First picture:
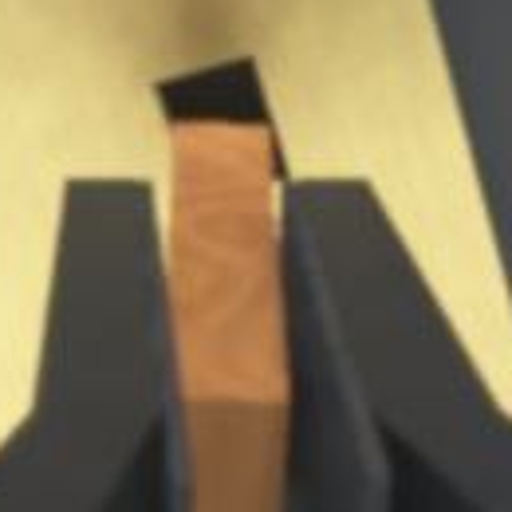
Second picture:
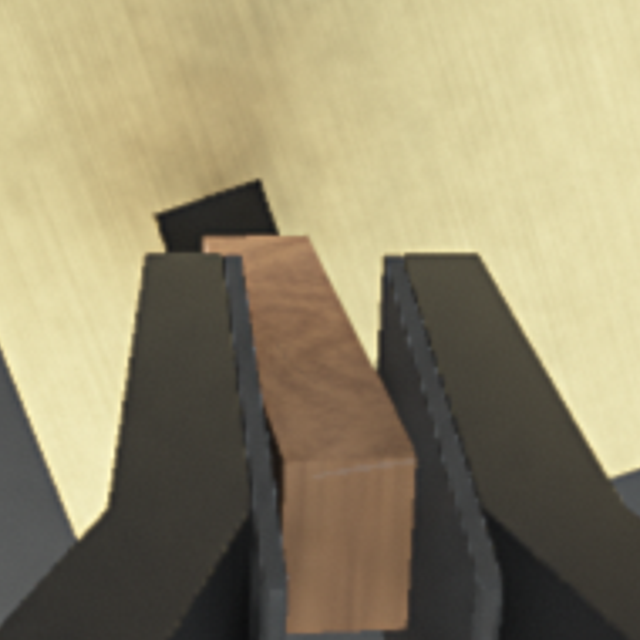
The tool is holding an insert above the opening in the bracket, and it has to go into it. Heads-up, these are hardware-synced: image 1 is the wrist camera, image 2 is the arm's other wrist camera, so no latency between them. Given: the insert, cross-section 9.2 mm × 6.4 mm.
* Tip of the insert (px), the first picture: x=217, y=185
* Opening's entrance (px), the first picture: x=222, y=131
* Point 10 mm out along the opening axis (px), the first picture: x=229, y=200
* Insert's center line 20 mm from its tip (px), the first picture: x=220, y=354
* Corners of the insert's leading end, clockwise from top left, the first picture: x=172, y=123, x=268, y=126, x=260, y=245, x=167, y=241
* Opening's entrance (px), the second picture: x=230, y=265
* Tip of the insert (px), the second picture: x=254, y=306
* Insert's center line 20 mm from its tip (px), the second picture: x=309, y=447
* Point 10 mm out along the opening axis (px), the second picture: x=247, y=325
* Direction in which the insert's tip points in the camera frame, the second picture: [-0.08, -0.33, 0.94]
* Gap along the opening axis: 8 mm
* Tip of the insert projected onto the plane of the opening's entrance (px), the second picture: x=241, y=261
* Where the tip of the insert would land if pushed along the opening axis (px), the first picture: x=212, y=133

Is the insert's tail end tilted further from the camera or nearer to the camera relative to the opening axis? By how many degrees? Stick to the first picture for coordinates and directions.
0 degrees

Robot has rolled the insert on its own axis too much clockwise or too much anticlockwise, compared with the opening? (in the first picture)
clockwise

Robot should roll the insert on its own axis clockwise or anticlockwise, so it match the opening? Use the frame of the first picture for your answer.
anticlockwise

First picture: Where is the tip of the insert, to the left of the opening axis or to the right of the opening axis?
Left

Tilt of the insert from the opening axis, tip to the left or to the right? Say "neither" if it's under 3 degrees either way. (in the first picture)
neither
